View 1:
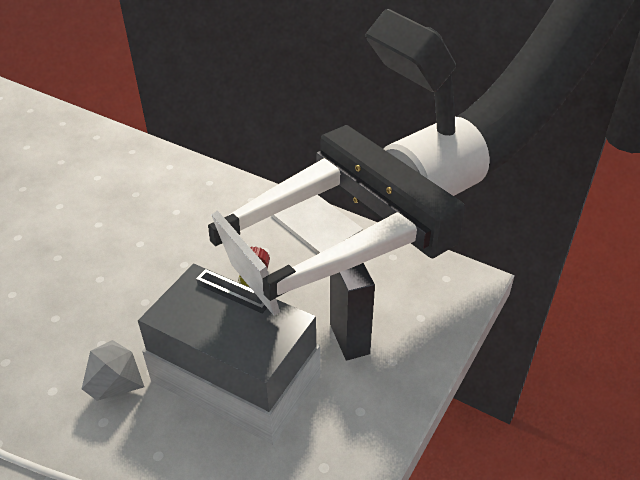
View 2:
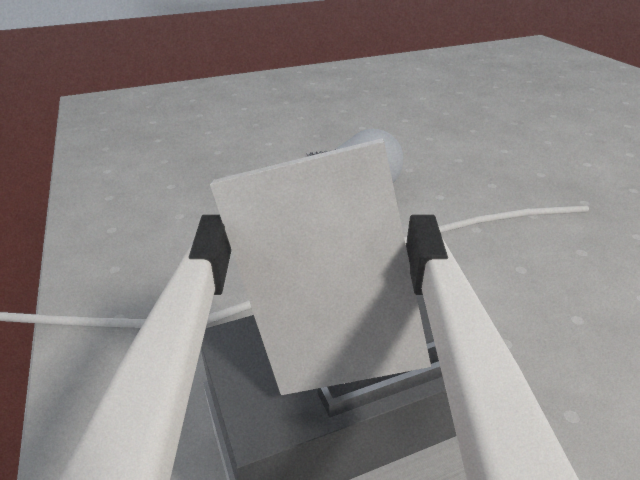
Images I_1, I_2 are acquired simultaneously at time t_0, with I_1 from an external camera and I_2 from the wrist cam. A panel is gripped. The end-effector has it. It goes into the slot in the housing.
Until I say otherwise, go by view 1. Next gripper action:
Tilt the panel's upper end 6° right and 19° away from the camera, pivoting on its lower end. Twist it 22° counterclockwise, as seen from its upper end. Shift the panel 16 mm left and 9 mm away from the camera. Then guide it straight in.

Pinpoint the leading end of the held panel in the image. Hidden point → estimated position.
(255, 288)

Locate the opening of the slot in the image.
(232, 287)

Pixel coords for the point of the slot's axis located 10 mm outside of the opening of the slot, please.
(231, 278)

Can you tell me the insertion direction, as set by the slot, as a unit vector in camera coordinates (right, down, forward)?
[0.01, 0.72, 0.69]

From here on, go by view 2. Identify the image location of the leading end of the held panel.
(354, 377)

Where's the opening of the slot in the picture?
(396, 367)

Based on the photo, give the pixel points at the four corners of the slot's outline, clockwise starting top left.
(325, 383), (453, 340), (463, 352), (332, 398)

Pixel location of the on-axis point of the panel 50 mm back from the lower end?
(319, 246)

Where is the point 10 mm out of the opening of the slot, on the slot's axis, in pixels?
(398, 348)

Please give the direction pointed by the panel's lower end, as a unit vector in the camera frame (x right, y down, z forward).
[0.25, 0.91, 0.34]

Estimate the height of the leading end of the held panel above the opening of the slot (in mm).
7 mm

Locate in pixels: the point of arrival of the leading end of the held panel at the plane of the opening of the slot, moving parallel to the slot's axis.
(354, 389)

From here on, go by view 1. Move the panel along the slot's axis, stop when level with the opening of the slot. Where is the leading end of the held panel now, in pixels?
(256, 294)

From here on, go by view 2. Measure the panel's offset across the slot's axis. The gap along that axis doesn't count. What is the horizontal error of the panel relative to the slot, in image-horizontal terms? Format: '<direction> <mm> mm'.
left 15 mm
